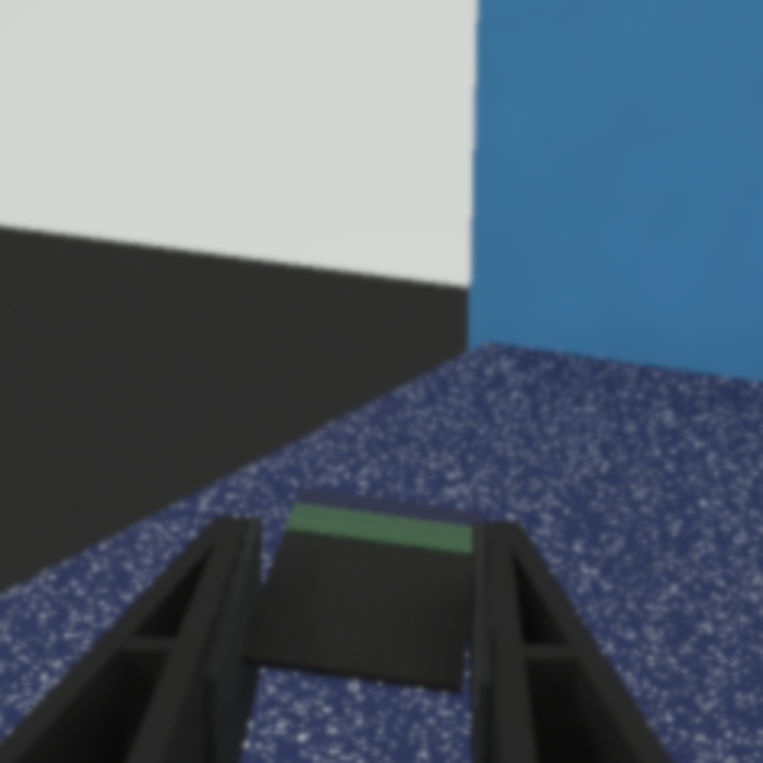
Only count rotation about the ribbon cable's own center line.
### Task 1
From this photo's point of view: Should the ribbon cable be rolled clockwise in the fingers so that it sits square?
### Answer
no

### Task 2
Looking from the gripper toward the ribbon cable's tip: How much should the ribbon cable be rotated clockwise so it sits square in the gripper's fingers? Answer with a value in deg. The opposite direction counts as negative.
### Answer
-6

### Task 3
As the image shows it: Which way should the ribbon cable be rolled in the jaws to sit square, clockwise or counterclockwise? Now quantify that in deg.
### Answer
6° counterclockwise

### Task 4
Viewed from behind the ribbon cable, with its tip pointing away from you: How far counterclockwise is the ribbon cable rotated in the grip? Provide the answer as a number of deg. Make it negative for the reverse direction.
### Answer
-6
